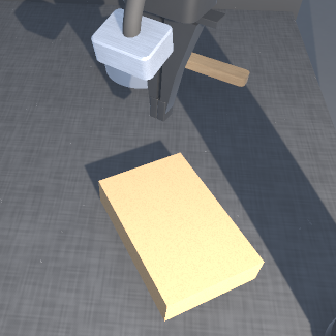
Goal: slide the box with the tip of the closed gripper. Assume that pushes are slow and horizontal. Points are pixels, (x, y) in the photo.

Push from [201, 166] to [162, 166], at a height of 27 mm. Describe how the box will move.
It slides, and turns counterclockwise by about 20° (seen from above).
